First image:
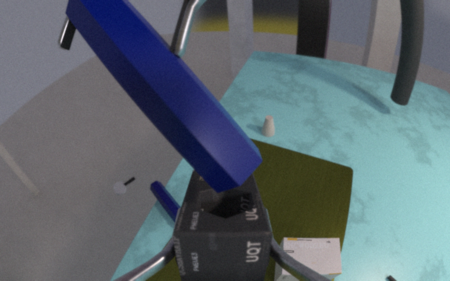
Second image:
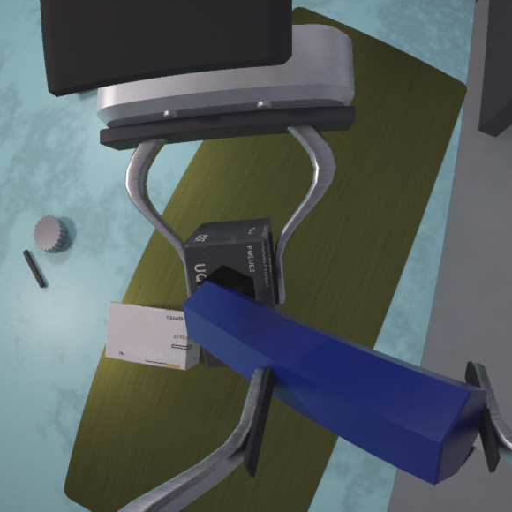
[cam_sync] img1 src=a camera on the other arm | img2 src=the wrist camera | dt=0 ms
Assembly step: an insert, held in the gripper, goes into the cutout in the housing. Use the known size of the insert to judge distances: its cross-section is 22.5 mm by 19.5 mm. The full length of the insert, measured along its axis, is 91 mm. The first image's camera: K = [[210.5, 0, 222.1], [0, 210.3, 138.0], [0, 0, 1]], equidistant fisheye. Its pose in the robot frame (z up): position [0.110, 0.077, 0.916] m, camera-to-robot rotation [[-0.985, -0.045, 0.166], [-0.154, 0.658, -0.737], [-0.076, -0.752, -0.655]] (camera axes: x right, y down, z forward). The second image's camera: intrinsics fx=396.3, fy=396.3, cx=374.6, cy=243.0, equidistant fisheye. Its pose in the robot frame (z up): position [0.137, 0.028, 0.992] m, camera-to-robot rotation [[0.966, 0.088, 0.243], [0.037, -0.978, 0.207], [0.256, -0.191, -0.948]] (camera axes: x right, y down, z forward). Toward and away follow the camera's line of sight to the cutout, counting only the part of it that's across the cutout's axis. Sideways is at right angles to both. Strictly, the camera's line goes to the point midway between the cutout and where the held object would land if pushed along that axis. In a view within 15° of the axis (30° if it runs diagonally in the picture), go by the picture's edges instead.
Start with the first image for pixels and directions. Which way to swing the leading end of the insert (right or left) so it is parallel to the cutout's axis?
left

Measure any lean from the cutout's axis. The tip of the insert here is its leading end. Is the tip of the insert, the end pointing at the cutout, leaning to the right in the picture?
Yes

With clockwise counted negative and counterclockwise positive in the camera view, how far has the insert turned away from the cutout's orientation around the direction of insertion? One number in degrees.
-3°

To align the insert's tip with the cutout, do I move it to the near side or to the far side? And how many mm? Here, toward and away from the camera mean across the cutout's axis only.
near side, 0.6 mm
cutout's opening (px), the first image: [225, 199]
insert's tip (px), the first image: [239, 171]
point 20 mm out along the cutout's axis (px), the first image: [225, 149]
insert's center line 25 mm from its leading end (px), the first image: [192, 118]
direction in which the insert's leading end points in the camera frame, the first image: [0.64, 0.74, 0.19]
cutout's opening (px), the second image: [228, 296]
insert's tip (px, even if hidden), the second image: [209, 311]
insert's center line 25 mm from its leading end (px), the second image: [252, 336]
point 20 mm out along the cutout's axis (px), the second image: [220, 320]
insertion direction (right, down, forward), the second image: [-0.21, -0.26, 0.94]
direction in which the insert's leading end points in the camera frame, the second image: [-0.79, -0.16, 0.59]
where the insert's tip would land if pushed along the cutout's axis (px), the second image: [214, 298]
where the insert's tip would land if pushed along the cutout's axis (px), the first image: [238, 199]
